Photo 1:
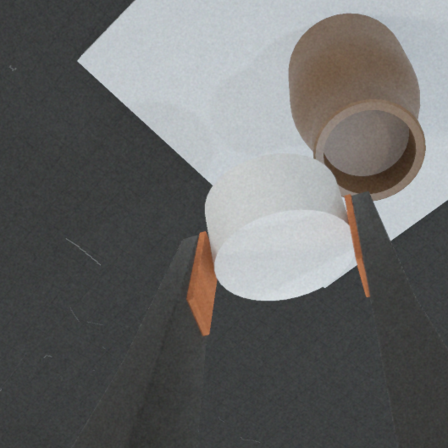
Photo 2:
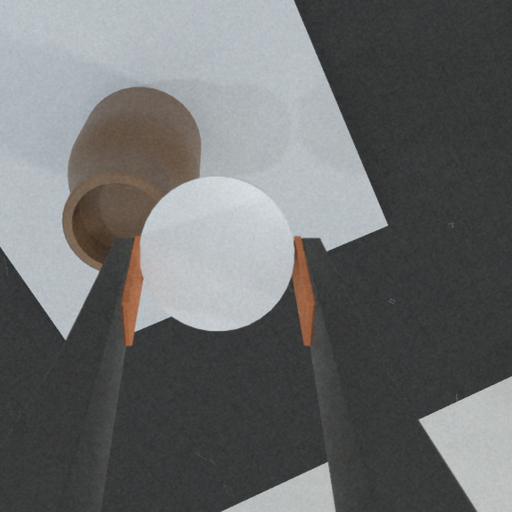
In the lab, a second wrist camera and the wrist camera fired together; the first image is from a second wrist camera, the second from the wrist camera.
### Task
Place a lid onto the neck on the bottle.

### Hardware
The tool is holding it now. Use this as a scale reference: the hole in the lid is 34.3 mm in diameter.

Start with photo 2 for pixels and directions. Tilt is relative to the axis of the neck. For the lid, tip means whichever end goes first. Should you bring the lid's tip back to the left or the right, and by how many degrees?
The left, 8°
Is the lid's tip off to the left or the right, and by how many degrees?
The right, 8°
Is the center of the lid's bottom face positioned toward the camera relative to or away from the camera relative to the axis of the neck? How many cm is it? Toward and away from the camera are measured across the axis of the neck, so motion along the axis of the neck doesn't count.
toward, 0.50 cm
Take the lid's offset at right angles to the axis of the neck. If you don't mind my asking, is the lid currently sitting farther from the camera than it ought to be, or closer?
closer
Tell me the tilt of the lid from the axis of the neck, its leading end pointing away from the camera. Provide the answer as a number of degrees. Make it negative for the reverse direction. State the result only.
+20
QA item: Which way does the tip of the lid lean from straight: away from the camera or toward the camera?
The tip leans 20° away from the camera.
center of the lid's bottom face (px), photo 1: (271, 202)
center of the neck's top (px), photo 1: (369, 153)
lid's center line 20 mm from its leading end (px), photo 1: (285, 255)
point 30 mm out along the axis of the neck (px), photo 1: (383, 202)
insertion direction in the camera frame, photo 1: [-0.01, -0.52, 0.85]
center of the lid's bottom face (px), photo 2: (222, 246)
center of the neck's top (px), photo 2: (118, 226)
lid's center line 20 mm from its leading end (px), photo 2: (216, 254)
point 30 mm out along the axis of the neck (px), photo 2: (104, 275)
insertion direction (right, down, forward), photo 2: [0.00, -0.46, 0.89]
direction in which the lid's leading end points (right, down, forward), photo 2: [0.09, -0.11, 0.99]
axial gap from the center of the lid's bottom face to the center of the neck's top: 1.36 cm
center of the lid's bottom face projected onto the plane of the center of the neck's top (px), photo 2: (222, 225)
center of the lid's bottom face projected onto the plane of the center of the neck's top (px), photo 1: (271, 180)
